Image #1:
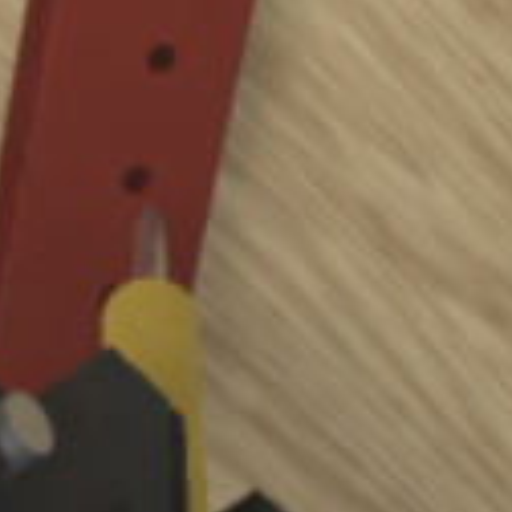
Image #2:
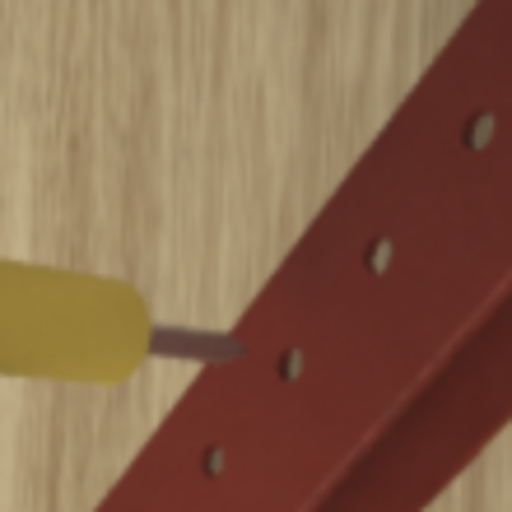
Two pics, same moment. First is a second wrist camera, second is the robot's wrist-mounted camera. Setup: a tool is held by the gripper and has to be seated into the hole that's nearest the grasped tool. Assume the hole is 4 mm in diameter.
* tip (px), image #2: [248, 351]
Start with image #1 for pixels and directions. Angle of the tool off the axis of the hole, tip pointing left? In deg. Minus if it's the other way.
-16
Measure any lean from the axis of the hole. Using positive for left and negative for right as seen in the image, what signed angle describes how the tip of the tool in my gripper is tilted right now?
-16°
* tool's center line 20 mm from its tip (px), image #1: [150, 303]
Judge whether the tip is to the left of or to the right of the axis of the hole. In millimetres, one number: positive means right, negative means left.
-0.2
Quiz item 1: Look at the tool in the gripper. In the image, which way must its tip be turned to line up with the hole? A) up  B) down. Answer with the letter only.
B
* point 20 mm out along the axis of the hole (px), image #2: [134, 337]
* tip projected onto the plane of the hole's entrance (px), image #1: [136, 185]
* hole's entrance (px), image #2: [289, 363]
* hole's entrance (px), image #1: [137, 179]
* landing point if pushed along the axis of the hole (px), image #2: [293, 359]
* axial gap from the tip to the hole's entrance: 6.1 mm
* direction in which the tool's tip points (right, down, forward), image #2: [0.63, 0.00, 0.77]
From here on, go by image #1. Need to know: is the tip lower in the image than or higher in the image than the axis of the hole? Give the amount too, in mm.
0.8 mm lower
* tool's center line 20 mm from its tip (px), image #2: [125, 334]
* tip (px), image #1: [149, 205]
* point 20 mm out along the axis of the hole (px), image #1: [184, 248]
